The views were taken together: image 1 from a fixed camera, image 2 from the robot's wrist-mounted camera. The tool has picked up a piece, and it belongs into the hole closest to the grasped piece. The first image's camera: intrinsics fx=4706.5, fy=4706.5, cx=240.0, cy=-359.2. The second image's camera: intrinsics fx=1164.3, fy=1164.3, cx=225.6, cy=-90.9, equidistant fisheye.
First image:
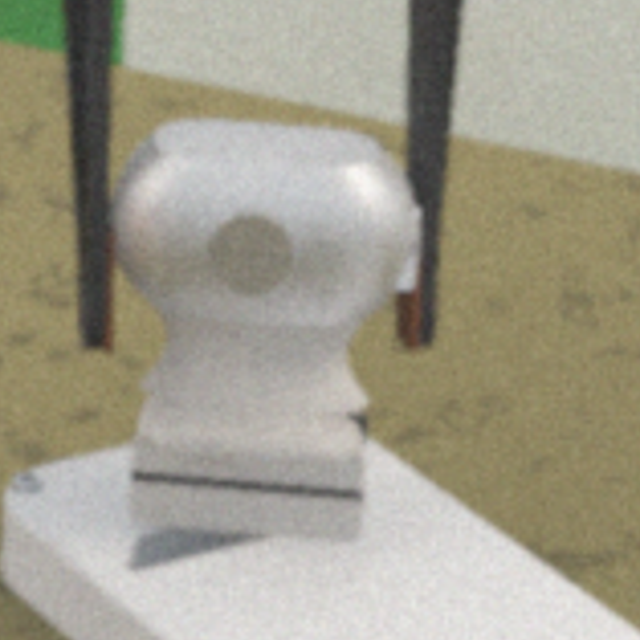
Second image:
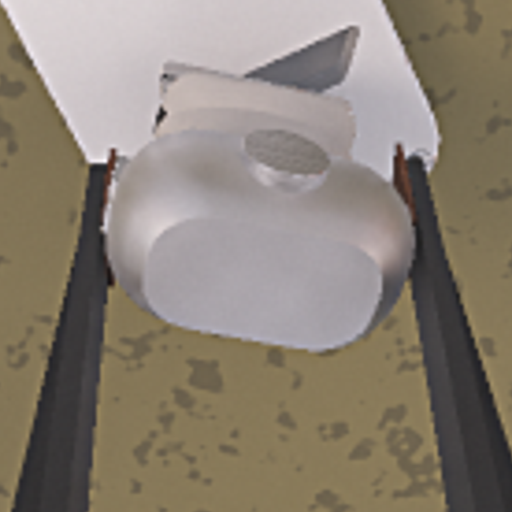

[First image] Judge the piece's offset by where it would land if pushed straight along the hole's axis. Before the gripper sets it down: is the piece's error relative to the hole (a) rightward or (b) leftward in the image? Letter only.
a

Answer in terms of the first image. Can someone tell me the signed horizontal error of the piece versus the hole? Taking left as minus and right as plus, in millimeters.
+4 mm

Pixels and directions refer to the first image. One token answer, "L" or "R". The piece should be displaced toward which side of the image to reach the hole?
L

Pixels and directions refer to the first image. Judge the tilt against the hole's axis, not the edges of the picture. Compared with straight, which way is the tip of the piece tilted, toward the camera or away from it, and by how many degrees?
Toward the camera, 5°

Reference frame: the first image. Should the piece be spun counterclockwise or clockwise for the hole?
Counterclockwise

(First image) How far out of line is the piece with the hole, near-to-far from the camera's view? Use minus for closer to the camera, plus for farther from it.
+2 mm

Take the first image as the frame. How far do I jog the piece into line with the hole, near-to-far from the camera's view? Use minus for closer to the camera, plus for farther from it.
-2 mm
